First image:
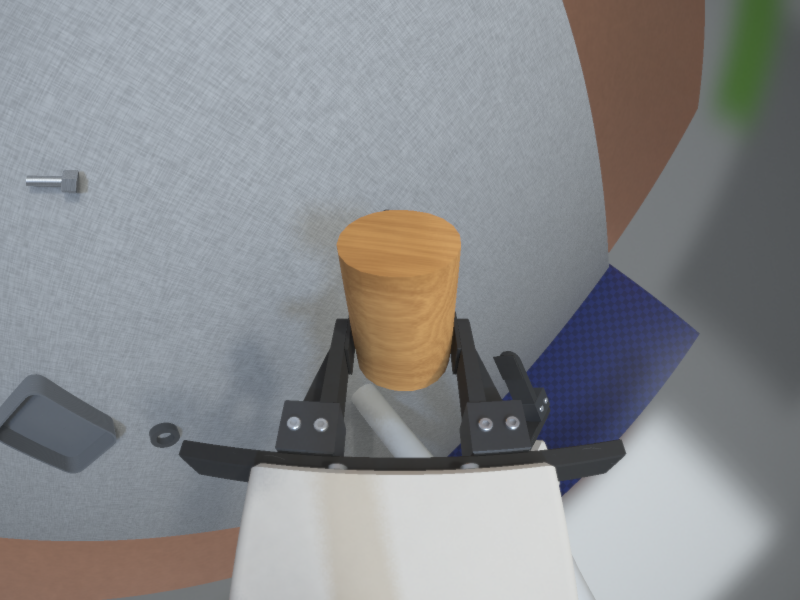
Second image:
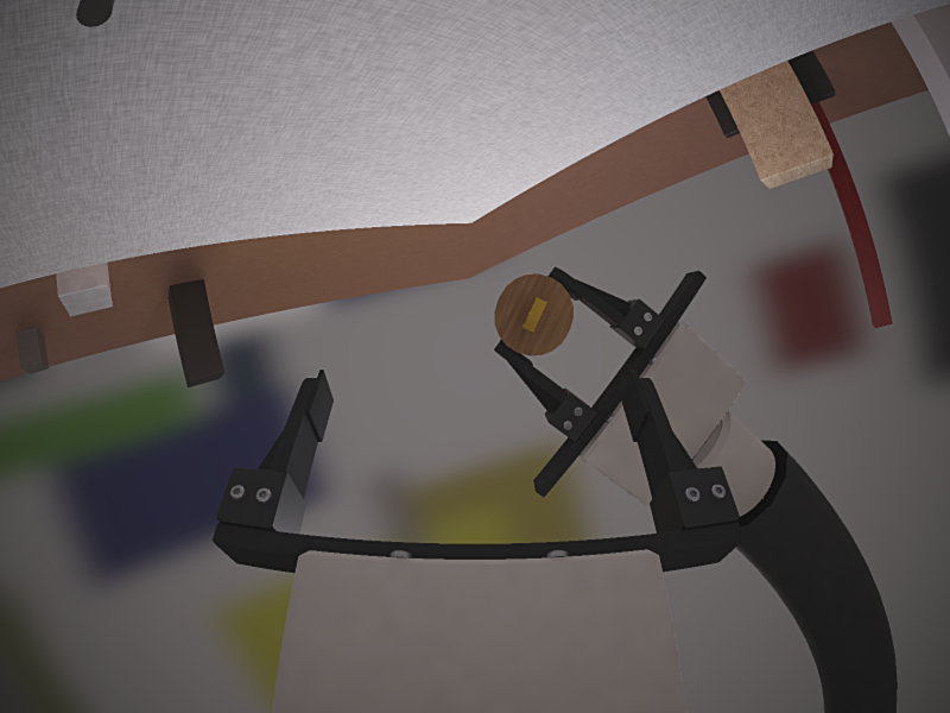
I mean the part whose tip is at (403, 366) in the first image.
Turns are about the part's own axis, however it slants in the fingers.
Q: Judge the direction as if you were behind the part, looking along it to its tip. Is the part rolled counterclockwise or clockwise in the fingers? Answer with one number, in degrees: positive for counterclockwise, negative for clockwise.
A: -12

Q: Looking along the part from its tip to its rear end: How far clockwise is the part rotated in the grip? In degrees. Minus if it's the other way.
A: -12

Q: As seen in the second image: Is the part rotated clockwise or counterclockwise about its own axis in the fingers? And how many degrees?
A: 12° counterclockwise
